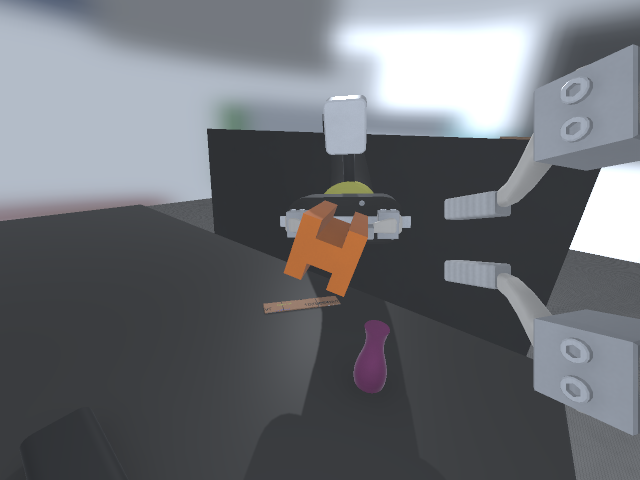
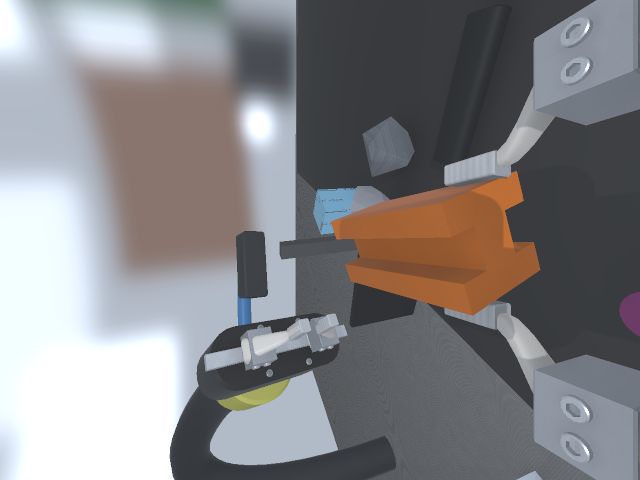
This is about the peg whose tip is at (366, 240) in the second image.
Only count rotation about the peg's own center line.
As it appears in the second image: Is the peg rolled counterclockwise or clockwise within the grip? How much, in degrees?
counterclockwise, 20 degrees

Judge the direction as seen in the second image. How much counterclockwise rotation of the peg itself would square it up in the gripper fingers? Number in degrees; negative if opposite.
-20

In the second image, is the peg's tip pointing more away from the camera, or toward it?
away

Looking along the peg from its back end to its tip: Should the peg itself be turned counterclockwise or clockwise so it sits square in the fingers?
clockwise

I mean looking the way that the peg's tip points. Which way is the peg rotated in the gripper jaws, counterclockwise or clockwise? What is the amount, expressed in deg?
counterclockwise, 20 degrees
